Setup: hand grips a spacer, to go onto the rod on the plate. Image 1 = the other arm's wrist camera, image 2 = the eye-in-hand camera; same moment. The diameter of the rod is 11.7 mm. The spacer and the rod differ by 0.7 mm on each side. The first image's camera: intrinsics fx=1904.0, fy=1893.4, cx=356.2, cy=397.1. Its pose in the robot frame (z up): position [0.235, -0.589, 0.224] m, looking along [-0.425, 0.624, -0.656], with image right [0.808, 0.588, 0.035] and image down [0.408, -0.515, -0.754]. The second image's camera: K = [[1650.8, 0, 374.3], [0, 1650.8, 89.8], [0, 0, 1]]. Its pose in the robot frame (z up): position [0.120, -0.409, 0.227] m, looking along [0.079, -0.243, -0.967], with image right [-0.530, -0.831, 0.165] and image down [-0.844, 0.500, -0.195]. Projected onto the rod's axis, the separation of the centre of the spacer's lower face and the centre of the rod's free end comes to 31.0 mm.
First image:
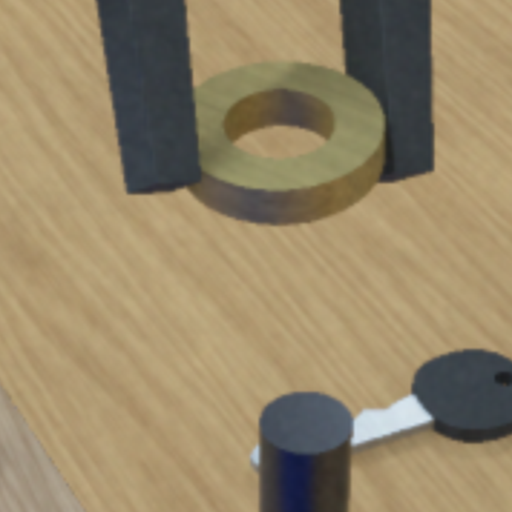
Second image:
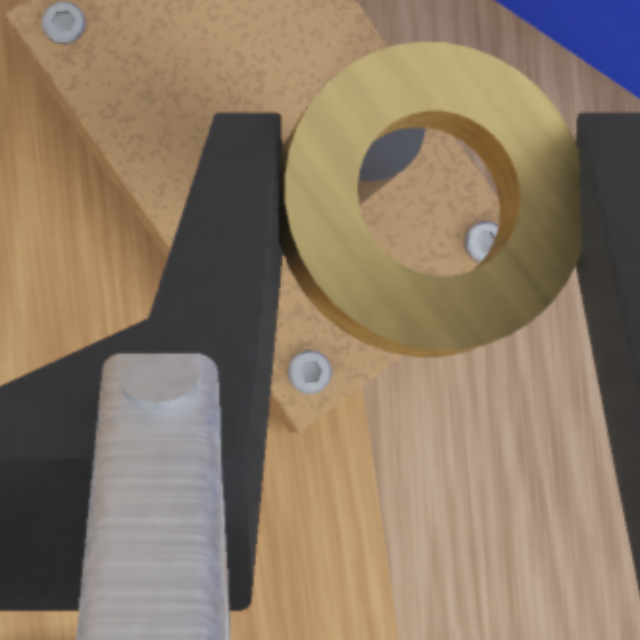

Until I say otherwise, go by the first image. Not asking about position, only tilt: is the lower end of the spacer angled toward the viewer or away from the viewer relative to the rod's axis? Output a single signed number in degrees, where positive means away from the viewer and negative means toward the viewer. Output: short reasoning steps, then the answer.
If it were straight, the spacer would be seen about 56° from end-on
It's seen about 51° from end-on
Its rear end leans 56 - 51 = 5° toward the viewer, so its lower end points away from the viewer
=> 5
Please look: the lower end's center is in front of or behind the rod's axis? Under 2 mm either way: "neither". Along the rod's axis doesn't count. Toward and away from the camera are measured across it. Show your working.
The first image: lower end at [280, 160], rod at [306, 421]
The second image: lower end at [421, 206], rod at [368, 123]
Let g be the gap along the axis, d the offset away from the first image's camera, and s the offset to the right in the first image
s ≈ -3.7 mm
In the first image it looks 30.9 mm out along the axis: 0.75 g + 0.67 d + 0.01 s = 30.9
In the second image it looks -2.0 mm out along the axis: 0.24 g - 0.91 d - 0.35 s = -2.0
Solving: g = 30.8 mm, d = 11.7 mm
=> behind
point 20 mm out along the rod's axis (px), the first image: [309, 295]
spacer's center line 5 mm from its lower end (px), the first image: [279, 126]
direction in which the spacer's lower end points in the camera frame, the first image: [0.00, 0.70, 0.72]
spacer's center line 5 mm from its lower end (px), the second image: [438, 193]
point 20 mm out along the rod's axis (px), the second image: [404, 83]
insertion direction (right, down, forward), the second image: [-0.17, 0.19, 0.97]
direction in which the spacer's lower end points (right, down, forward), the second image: [-0.22, 0.26, 0.94]
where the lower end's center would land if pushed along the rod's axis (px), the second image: [361, 245]
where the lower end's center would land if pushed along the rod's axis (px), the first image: [278, 360]
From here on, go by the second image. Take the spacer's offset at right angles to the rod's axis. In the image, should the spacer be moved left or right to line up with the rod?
Right
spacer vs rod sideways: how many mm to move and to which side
0.7 mm, right
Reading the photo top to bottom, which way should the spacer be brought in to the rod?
Toward the top
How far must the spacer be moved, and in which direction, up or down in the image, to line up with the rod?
12.3 mm up
